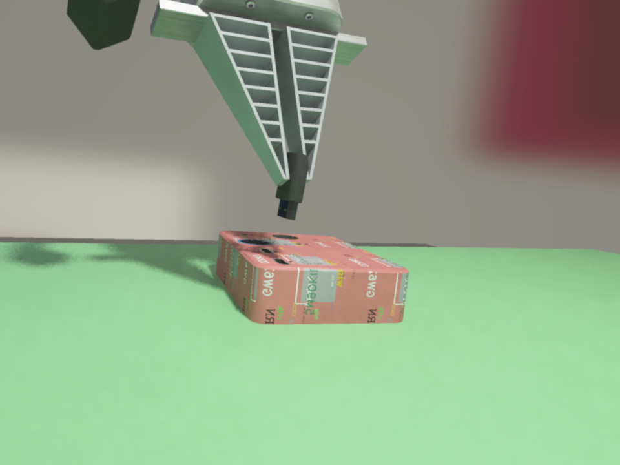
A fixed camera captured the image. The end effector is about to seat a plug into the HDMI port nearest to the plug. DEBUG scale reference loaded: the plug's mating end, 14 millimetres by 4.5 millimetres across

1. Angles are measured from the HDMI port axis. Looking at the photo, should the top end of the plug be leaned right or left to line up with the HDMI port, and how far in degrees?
Left, 5°
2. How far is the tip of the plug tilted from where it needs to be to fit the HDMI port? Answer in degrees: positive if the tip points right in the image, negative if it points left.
-5°
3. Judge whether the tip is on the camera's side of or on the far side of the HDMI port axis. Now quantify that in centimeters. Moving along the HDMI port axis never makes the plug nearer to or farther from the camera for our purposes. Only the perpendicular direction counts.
Unclear from this view: somewhere between 0.30 cm to the camera's side and 0.90 cm to the far side. I'd look again from closer, or from another side.
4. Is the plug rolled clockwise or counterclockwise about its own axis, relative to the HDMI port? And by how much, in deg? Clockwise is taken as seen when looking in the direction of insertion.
Counterclockwise, 10°
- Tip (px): (284,217)
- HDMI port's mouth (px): (280,261)
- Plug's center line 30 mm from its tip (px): (295,160)
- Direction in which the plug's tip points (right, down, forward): [-0.19, 0.98, 0.10]
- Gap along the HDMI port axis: 2.32 cm
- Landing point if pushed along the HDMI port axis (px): (280,261)
